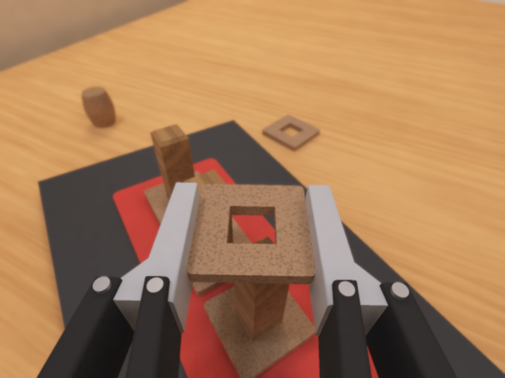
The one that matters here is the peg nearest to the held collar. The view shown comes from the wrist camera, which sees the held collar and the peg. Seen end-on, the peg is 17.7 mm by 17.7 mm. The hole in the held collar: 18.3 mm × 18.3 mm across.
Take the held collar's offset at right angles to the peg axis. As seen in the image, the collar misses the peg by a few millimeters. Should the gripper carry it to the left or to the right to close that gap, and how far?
To the right, 4.5 mm
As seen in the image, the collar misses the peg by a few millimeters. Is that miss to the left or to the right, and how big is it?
To the left, 4.5 mm
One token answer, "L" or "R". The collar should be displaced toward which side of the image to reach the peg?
R
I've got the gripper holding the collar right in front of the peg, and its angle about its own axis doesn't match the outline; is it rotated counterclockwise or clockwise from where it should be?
It's rotated 33° clockwise from where it should be.
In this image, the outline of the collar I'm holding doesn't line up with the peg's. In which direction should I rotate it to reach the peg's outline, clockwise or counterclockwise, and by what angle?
Counterclockwise, 33°.
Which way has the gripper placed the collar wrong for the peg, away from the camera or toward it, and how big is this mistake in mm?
Away from the camera, 6.8 mm.
